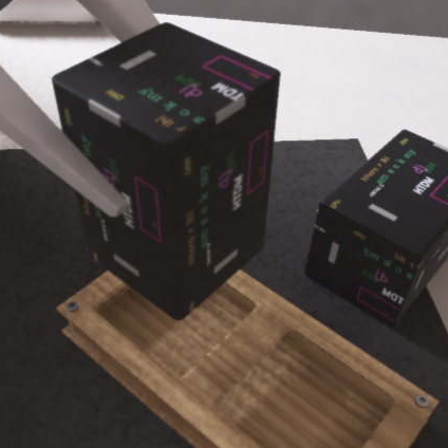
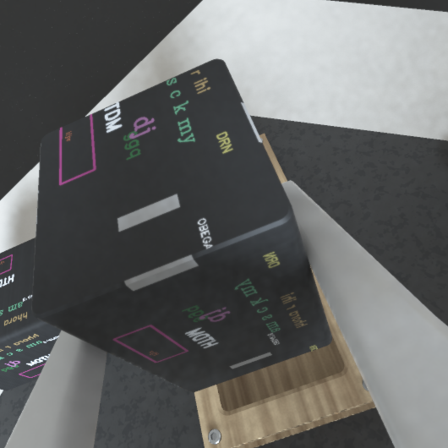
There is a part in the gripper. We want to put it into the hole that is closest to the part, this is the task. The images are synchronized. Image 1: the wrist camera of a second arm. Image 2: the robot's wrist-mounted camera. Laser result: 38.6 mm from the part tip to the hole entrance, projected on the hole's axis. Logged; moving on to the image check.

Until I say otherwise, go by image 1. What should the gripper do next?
It's lined up and straight, so guide it straight in.
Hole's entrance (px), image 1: (177, 306)
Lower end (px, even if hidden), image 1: (176, 250)
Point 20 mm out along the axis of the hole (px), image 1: (176, 278)
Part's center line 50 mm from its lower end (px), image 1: (171, 157)
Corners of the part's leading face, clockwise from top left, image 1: (87, 254), (175, 192), (264, 246), (179, 322)
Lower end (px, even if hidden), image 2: (238, 298)
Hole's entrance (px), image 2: (262, 328)
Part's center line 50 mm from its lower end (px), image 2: (193, 238)
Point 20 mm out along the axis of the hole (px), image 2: (251, 314)
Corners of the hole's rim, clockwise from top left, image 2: (196, 296), (297, 256), (346, 369), (222, 413)
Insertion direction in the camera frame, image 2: [0.34, 0.56, 0.76]
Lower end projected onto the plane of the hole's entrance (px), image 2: (262, 328)
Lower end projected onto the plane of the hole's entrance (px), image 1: (177, 306)

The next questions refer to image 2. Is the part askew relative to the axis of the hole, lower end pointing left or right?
Left
